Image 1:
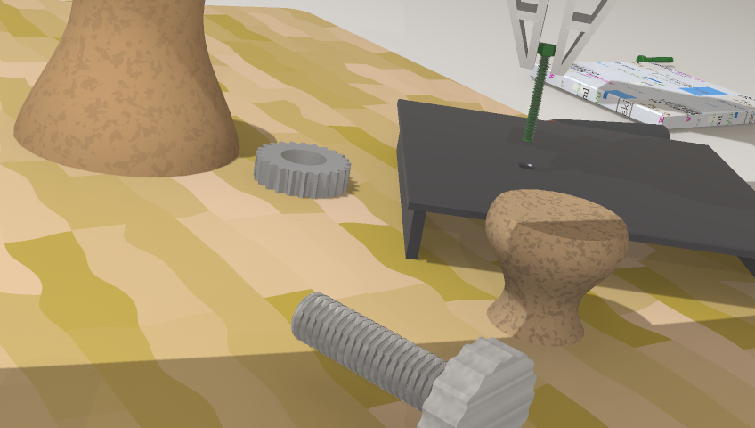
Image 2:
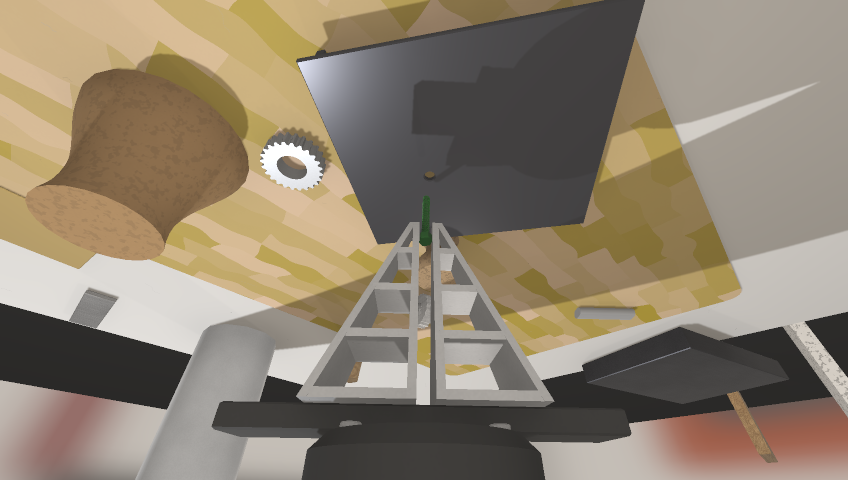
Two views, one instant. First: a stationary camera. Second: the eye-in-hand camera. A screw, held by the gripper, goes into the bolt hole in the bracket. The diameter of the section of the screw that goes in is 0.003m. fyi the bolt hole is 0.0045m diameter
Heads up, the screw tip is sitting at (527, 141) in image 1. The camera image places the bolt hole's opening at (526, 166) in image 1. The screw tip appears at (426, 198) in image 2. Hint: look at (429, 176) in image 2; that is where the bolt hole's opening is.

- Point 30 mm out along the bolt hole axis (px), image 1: (549, 61)
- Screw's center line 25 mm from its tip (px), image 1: (546, 49)
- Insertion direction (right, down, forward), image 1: [-0.15, 0.92, 0.36]
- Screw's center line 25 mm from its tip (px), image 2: (425, 239)
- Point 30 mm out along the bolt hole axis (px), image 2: (429, 229)
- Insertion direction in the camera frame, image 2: [0.01, -0.77, 0.64]
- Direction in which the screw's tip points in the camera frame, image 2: [0.02, -0.69, 0.73]
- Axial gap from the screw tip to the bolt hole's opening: 8 mm
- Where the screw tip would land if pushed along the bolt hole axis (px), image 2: (426, 184)
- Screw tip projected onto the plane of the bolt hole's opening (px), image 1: (521, 170)
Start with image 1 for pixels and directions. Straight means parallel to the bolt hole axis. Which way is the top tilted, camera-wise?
Away from the camera.
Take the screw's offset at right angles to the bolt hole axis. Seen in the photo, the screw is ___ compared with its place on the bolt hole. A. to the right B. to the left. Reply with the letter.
B
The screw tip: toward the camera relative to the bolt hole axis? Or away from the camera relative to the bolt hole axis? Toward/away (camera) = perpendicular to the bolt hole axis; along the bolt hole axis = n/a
Toward
